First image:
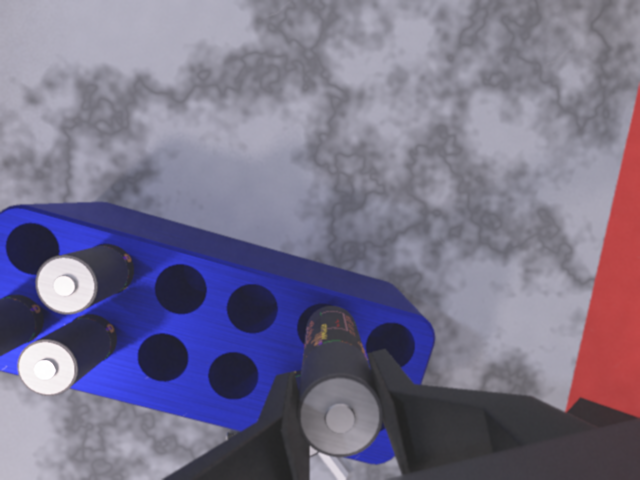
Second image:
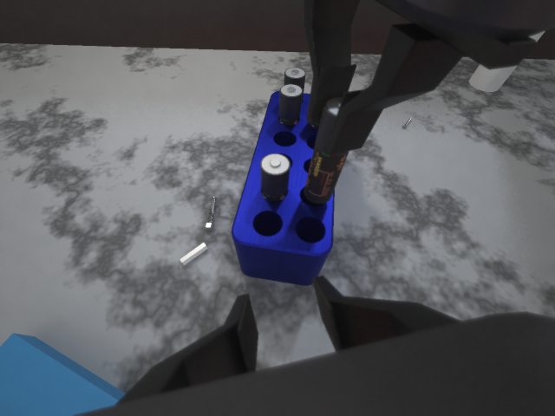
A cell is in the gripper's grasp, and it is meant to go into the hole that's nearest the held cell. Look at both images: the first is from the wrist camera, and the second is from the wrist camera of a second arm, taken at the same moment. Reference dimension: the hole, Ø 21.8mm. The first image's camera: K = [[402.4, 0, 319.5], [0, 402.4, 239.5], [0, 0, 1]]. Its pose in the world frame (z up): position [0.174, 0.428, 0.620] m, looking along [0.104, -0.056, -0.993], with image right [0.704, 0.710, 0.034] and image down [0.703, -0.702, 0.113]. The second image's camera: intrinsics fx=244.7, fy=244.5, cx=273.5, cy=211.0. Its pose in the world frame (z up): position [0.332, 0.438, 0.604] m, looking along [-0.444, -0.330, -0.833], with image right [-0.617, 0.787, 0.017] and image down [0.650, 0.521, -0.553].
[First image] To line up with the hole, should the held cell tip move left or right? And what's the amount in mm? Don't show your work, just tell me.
3.8 mm left

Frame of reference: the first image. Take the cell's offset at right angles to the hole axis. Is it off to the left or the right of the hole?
right

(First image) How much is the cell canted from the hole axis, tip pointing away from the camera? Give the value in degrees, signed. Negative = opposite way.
3

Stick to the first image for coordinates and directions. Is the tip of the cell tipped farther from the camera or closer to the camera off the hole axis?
farther

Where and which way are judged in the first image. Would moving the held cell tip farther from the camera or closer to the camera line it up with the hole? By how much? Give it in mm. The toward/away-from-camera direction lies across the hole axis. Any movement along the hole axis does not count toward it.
0.7 mm farther

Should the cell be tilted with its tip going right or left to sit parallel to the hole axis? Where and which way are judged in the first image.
left

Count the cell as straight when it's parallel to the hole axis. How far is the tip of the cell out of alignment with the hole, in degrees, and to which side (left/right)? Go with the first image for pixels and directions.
2 degrees, right
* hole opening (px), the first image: [322, 327]
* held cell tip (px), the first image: [331, 330]
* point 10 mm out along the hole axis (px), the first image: [323, 336]
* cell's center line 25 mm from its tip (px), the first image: [333, 351]
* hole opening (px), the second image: [313, 195]
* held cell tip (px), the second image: [317, 193]
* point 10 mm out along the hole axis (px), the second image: [315, 187]
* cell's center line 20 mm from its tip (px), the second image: [323, 174]
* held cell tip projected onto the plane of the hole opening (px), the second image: [316, 198]
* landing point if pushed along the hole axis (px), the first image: [330, 324]

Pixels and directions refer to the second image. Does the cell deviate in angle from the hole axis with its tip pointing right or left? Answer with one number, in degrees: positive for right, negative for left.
-1
